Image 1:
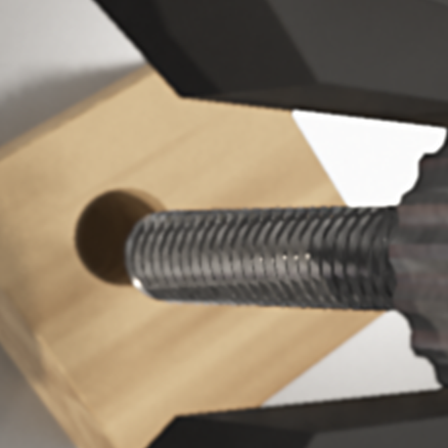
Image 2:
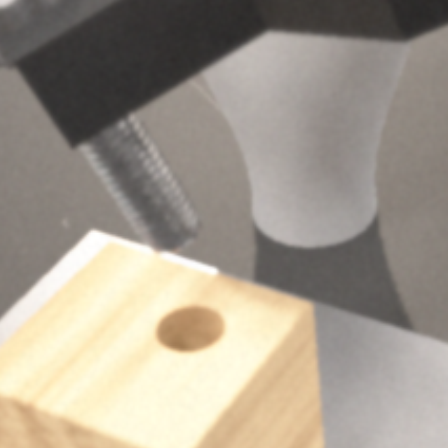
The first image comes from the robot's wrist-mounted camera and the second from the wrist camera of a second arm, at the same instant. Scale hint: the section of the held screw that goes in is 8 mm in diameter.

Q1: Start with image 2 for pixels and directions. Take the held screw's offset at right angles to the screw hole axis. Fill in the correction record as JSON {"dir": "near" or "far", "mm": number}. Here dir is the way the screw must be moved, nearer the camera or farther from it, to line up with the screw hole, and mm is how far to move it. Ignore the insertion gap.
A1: {"dir": "near", "mm": 2}
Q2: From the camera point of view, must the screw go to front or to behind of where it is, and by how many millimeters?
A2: To front, 2 mm
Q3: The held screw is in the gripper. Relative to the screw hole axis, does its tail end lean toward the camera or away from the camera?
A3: Toward
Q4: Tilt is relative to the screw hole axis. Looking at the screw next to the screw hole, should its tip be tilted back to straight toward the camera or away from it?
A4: Its tip should be tilted back toward the camera.
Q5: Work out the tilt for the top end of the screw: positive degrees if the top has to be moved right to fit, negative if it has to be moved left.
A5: +18.3°
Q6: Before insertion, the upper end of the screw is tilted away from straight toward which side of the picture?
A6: Left
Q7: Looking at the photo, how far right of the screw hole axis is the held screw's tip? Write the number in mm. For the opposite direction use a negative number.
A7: 0
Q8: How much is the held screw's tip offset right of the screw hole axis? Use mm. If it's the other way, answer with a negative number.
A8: 0
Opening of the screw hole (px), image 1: (126, 237)
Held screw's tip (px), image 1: (165, 256)
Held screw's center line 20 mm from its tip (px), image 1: (323, 257)
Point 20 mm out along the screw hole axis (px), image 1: (187, 235)
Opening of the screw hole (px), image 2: (190, 328)
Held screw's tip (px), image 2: (174, 232)
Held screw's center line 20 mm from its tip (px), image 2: (102, 120)
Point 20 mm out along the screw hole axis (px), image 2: (172, 204)
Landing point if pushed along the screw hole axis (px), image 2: (187, 320)
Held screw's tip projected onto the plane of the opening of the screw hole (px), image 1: (122, 255)
